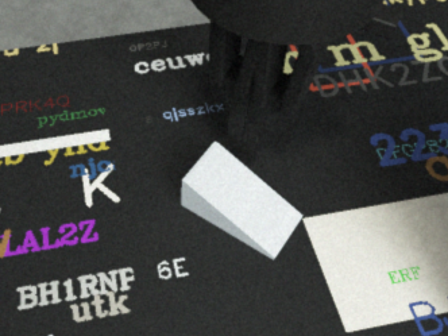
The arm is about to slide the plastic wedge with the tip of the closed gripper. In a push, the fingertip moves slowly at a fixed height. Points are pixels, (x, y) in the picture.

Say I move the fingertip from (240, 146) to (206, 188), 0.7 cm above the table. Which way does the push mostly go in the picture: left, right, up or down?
down

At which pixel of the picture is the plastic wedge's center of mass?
(230, 196)

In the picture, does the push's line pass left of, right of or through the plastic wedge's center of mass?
Left of it

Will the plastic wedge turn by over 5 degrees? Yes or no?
Yes
